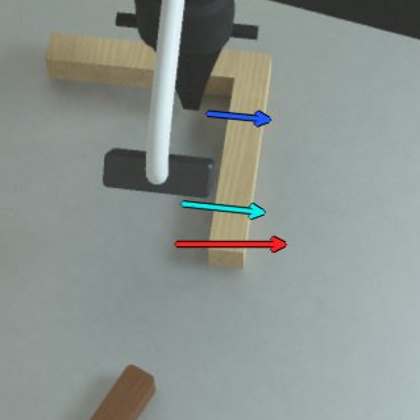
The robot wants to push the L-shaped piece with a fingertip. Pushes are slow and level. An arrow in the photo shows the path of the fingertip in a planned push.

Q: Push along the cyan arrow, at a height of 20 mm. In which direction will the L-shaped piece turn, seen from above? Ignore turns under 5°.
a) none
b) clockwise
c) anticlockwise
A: c
